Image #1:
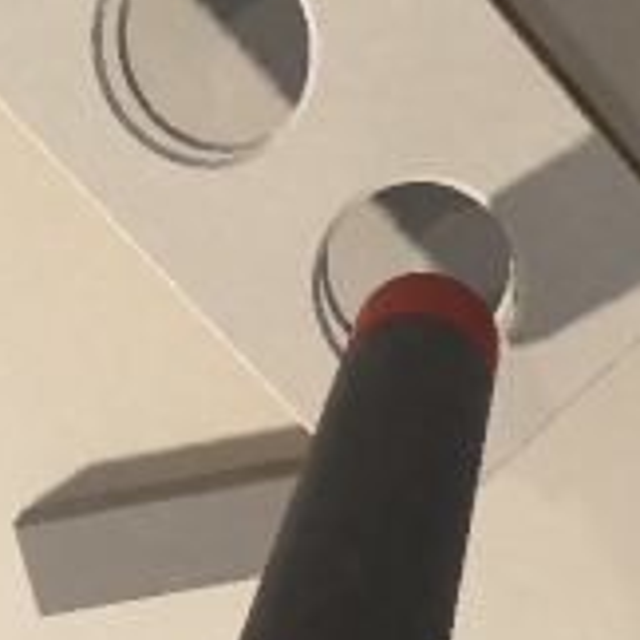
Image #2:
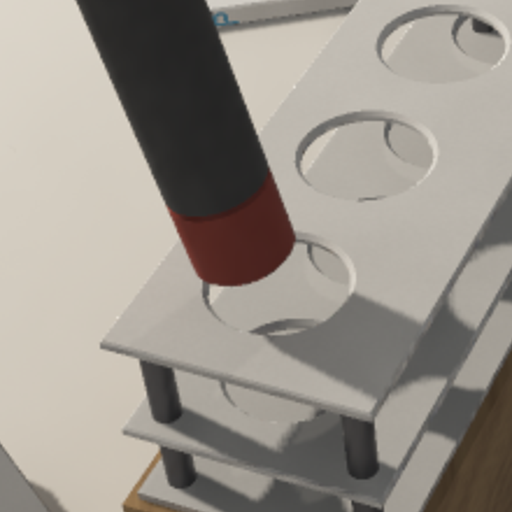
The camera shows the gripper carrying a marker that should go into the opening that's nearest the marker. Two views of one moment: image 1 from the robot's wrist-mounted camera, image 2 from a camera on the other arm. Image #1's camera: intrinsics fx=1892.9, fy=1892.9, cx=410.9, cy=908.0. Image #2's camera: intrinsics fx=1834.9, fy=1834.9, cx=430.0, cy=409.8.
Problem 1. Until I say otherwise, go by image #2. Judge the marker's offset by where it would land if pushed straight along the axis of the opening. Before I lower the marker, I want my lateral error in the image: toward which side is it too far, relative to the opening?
The left.
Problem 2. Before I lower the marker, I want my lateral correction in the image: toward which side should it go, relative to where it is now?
The right.
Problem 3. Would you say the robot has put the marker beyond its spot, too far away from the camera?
No
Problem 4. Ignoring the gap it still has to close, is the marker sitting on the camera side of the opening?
Yes
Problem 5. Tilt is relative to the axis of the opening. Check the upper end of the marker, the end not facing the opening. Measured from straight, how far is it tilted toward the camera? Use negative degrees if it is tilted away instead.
-3°
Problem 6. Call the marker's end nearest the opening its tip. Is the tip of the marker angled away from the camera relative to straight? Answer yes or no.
no
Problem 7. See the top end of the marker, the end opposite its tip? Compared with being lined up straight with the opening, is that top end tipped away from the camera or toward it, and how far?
Away from the camera, 3 degrees.
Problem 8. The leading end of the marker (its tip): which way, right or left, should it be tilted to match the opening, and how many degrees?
Left, 10°
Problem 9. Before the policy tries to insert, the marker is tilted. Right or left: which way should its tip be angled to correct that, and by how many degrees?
Left, 10 degrees
